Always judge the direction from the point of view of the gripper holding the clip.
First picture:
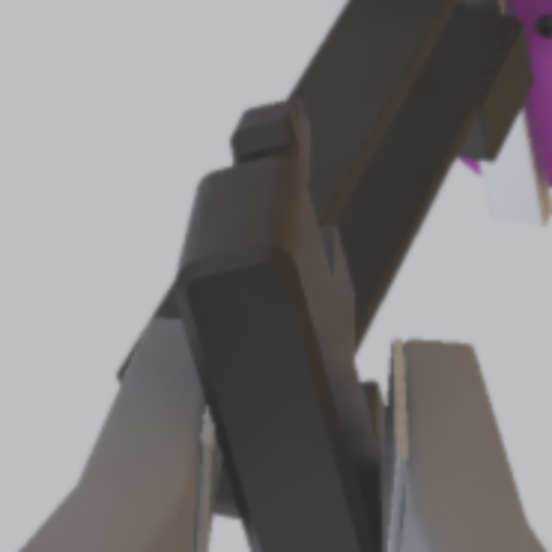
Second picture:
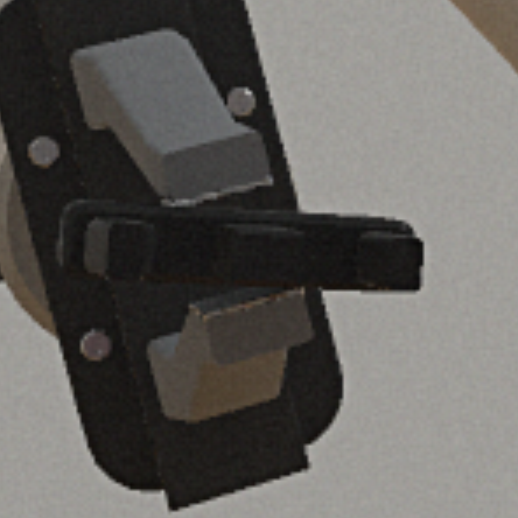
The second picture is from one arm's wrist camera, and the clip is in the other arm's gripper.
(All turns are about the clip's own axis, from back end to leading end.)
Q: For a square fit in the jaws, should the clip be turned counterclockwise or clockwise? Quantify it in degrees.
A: clockwise, 19 degrees

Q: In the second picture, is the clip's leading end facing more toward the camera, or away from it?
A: toward

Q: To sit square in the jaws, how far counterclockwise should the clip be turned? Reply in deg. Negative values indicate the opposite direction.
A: -19
